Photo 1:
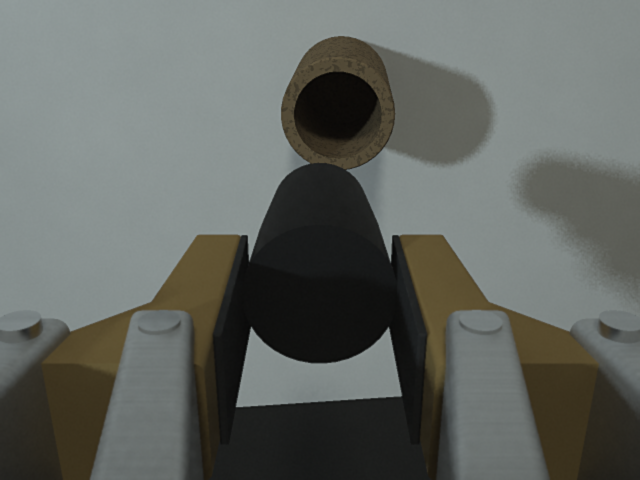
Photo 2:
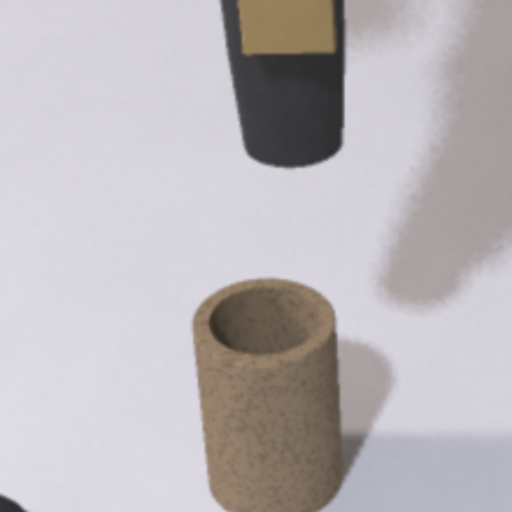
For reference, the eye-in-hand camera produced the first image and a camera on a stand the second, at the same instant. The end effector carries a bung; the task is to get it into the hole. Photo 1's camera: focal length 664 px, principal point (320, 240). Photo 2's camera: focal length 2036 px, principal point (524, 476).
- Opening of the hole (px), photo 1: (337, 116)
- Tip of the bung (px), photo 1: (319, 208)
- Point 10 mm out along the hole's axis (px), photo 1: (336, 125)
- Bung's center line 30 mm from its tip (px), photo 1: (319, 273)
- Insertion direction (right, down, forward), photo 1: [0.05, -0.40, 0.91]
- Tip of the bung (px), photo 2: (293, 142)
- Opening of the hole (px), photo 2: (264, 320)
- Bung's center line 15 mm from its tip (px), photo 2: (288, 70)
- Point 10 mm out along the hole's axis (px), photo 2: (261, 280)
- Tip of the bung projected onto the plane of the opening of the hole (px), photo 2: (304, 326)
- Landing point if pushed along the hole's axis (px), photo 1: (328, 147)
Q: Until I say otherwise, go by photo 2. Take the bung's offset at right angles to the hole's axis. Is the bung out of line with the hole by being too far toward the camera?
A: Yes
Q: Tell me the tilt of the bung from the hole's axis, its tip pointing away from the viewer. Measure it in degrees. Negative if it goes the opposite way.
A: -3
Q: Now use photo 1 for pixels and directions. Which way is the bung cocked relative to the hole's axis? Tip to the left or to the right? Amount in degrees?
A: Left, 3°
